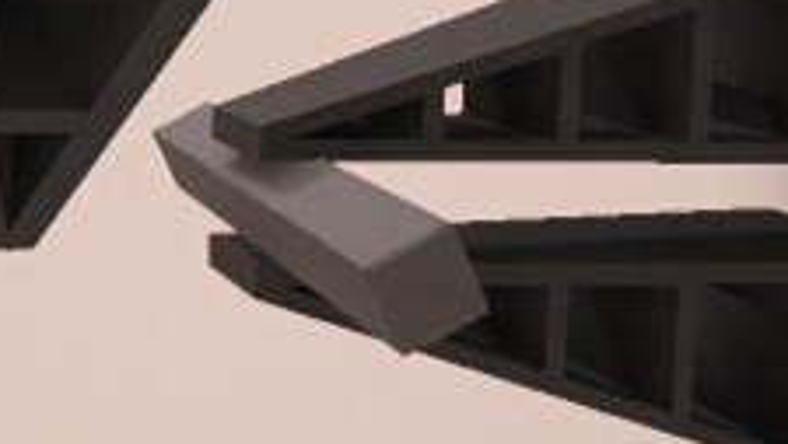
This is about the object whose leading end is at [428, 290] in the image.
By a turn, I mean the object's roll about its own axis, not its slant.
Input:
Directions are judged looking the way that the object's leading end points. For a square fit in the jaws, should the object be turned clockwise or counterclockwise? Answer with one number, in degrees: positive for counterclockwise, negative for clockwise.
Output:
26.9
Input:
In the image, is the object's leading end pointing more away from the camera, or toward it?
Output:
Toward
